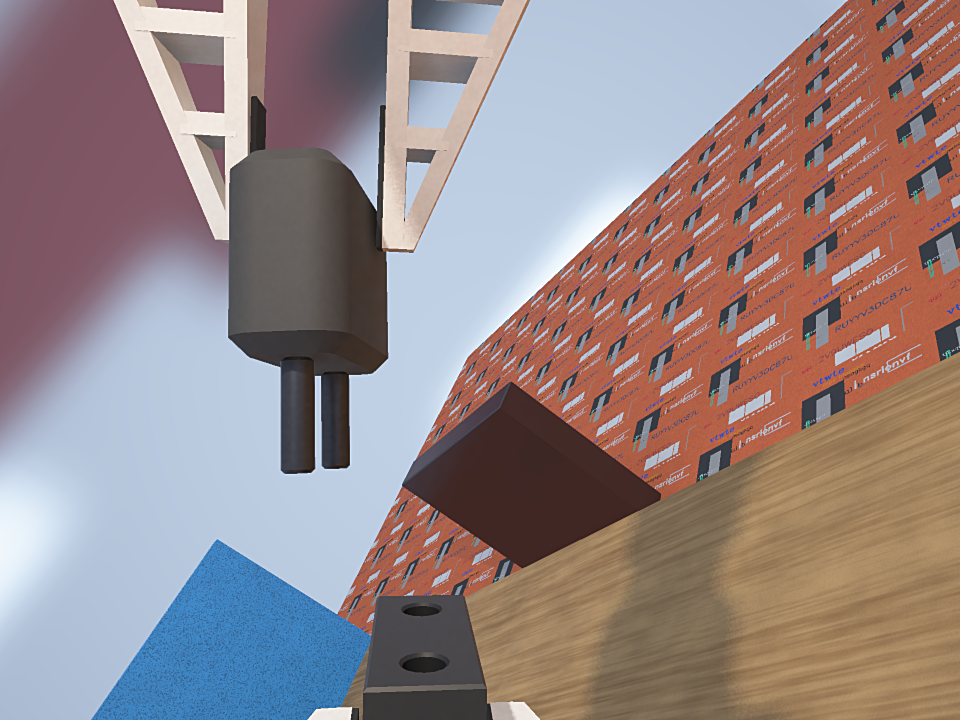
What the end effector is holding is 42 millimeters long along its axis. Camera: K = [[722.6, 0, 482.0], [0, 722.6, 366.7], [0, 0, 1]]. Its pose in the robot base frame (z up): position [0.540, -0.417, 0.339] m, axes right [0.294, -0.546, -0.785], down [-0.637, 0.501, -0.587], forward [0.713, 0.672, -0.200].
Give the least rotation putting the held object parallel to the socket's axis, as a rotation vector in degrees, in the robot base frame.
[3, -2, -5]
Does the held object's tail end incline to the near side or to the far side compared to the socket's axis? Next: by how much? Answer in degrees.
6 deg to the far side
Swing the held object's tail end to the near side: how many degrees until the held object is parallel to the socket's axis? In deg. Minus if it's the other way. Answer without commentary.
6
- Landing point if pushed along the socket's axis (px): (316, 612)
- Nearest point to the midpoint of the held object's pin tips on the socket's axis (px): (424, 480)
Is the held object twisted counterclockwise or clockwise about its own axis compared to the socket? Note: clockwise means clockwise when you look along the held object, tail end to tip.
Clockwise
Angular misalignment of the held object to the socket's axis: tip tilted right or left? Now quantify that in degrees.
1 deg right
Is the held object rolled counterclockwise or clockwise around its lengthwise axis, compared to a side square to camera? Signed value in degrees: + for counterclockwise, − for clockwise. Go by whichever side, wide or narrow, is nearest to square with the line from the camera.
-16
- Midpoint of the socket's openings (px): (422, 633)
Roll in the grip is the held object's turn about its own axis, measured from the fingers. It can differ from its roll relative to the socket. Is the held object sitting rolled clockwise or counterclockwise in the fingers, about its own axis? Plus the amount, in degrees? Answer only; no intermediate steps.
9 deg clockwise
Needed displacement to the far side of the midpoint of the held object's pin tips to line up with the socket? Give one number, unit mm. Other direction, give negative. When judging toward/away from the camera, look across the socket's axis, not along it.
-10
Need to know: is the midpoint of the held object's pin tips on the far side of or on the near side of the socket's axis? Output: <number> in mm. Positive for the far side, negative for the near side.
10
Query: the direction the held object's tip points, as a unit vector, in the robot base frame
[-0.70, 0.41, -0.58]
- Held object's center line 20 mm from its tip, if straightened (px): (320, 330)
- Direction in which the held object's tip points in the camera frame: [0.03, 0.99, -0.11]
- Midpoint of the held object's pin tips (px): (318, 470)
